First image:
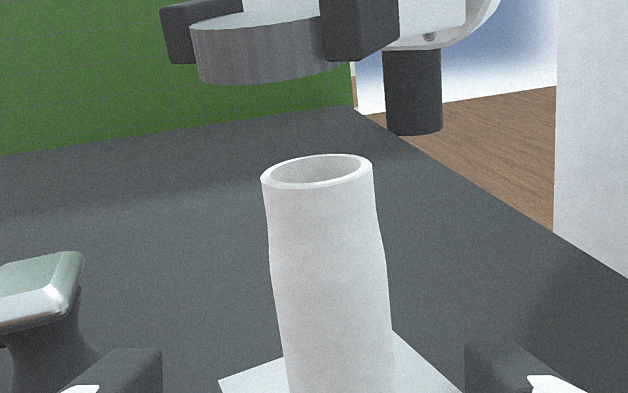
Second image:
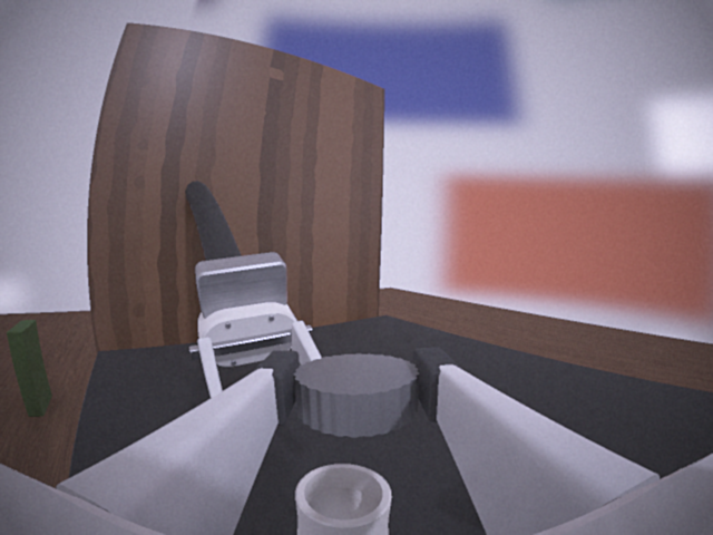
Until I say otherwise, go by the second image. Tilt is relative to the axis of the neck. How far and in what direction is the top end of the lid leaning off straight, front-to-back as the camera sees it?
5° away from the camera

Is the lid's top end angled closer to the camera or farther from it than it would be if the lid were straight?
It's angled farther from the camera.

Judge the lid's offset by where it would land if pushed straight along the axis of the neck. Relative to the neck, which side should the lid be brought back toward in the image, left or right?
Left

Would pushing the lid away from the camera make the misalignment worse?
Yes

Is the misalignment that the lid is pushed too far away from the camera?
Yes

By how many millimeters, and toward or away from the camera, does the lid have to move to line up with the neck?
9.5 mm toward the camera.

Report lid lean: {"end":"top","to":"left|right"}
{"end":"top","to":"left"}

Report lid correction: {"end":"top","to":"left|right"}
{"end":"top","to":"right"}

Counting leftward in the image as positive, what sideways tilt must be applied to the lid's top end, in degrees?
-3°
